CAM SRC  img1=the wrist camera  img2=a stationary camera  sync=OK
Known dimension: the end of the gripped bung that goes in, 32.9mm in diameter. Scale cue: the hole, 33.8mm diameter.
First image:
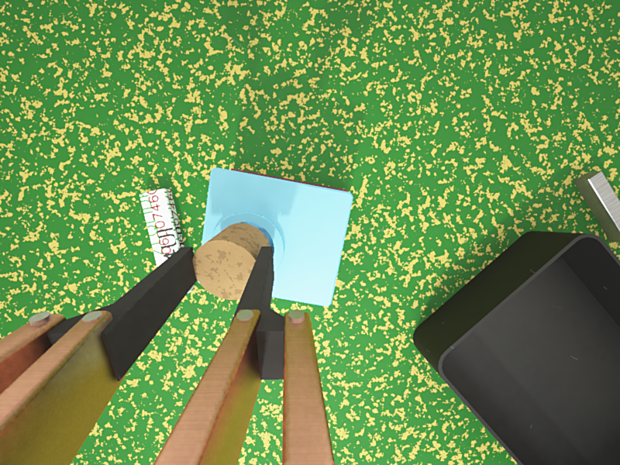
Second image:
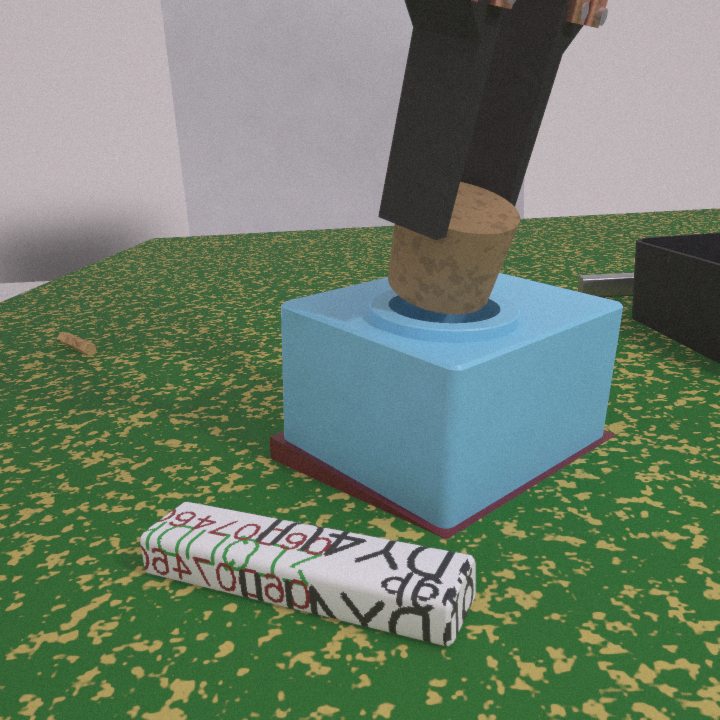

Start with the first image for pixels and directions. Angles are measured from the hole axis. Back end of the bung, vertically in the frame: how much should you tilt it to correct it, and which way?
15°, up
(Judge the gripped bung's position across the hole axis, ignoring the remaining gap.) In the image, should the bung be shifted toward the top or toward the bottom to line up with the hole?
Toward the bottom
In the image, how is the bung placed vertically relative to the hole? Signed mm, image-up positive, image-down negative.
+2 mm
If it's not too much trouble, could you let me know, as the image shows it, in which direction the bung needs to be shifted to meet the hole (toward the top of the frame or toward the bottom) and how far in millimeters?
Toward the bottom of the frame, 2 mm
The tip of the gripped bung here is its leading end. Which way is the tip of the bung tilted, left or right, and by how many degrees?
Right, 7 degrees
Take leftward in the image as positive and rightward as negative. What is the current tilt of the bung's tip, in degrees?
-7°
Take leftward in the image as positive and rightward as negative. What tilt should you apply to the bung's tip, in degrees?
7°
